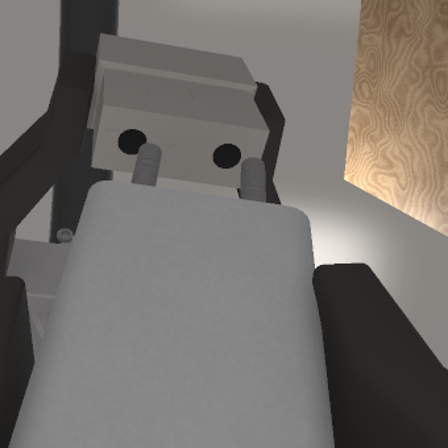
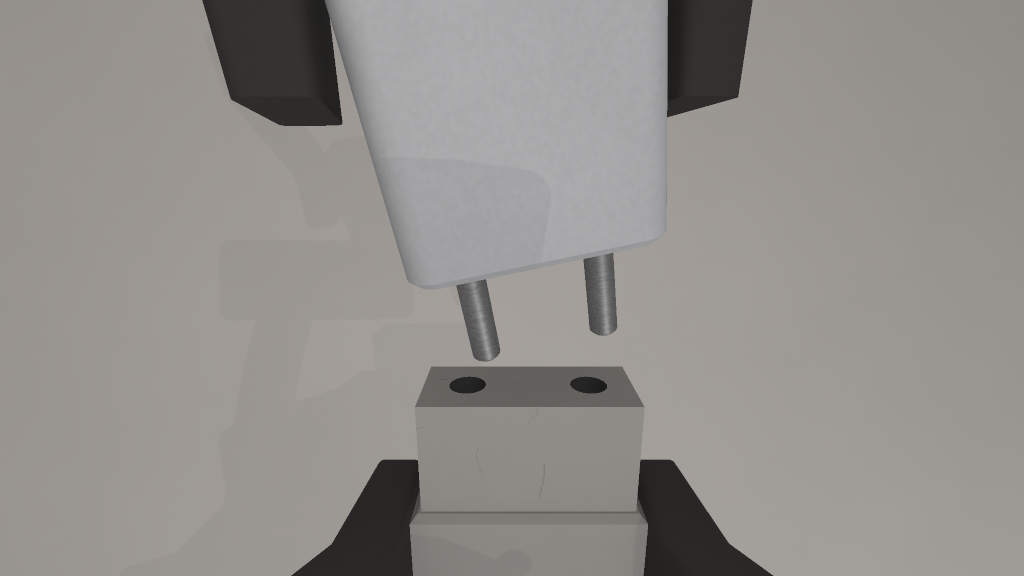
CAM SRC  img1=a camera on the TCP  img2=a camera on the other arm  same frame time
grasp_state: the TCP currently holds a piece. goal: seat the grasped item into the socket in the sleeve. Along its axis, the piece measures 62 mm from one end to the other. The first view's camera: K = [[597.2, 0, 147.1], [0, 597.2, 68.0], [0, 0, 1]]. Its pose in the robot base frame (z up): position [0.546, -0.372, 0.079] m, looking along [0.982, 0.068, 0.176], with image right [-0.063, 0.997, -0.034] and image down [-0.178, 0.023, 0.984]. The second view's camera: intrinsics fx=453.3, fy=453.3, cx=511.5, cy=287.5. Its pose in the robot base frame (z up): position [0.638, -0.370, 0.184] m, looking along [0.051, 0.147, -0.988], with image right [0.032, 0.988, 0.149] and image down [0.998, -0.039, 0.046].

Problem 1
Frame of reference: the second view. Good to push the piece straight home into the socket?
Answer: No. Swing the piece's rear end 8.0 degrees to the right and 13.6 degrees away from the viewer, pivoting on its leading end. Turn it 7.6 degrees clockwise, as seen from its rear end. Move the piece 2.7 mm to the left and 2.6 mm toward the viewer. Then slide it straight in.
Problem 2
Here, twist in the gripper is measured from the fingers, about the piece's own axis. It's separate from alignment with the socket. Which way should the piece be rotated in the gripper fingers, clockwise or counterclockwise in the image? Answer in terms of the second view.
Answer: Counterclockwise
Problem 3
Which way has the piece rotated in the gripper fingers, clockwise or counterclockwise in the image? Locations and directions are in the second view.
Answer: Clockwise
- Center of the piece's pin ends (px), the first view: (201, 157)
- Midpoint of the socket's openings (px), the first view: (180, 149)
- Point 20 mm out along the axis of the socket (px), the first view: (192, 210)
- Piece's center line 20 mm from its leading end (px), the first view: (192, 242)
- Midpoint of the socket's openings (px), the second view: (528, 384)
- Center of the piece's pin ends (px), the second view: (545, 342)
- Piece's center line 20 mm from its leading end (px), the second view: (528, 224)
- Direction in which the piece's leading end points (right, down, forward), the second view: [0.15, 0.87, 0.46]
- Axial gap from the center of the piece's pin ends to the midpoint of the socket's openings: 6.2 mm
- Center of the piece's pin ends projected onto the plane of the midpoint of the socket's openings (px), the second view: (545, 378)
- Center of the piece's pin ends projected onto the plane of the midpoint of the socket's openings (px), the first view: (197, 140)
